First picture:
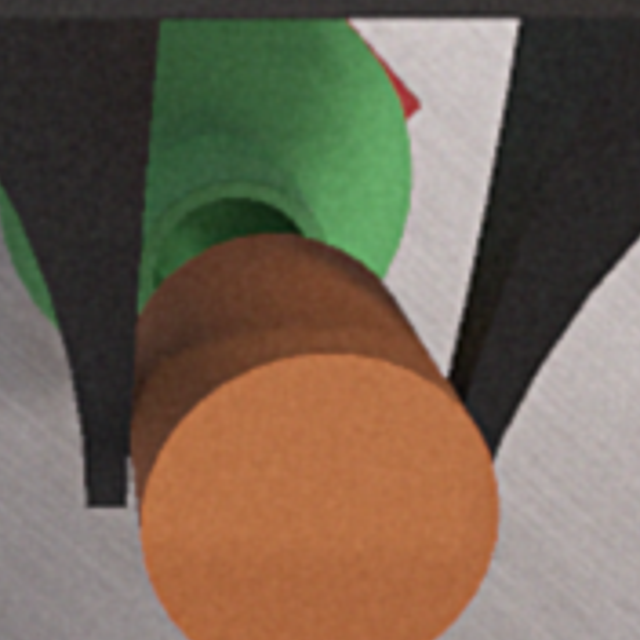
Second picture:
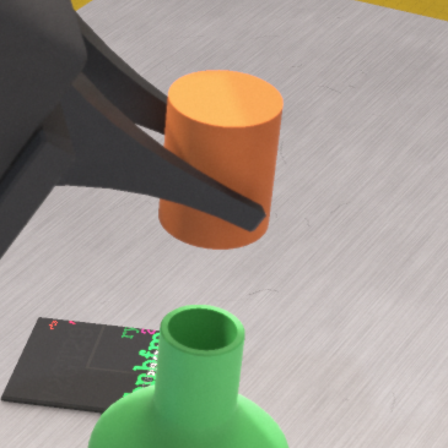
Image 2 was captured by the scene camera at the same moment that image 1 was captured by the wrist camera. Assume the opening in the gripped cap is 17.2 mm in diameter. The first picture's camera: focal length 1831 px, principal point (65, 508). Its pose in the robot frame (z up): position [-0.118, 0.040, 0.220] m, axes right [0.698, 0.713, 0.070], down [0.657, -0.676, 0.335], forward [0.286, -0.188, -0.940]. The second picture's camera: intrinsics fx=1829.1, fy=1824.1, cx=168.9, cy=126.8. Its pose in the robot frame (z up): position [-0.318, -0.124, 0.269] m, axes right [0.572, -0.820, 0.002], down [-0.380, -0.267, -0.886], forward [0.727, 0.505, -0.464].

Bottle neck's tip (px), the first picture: (234, 277)
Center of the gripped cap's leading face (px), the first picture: (268, 376)
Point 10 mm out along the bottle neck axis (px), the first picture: (246, 314)
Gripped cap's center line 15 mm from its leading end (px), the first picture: (296, 456)
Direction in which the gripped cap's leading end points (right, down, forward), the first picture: [-0.01, -0.39, 0.92]
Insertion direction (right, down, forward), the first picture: [-0.01, -0.39, 0.92]
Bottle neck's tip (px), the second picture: (202, 328)
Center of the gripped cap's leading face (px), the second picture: (213, 219)
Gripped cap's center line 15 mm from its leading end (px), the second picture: (220, 149)
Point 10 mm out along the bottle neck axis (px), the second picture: (207, 285)
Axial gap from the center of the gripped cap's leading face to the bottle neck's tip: 24.8 mm
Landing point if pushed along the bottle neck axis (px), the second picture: (202, 328)
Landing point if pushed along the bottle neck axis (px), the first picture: (234, 276)
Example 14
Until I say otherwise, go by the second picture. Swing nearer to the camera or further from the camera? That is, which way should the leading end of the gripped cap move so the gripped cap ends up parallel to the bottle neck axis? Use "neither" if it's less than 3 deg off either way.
neither
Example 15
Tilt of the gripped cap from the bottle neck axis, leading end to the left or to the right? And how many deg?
0 deg
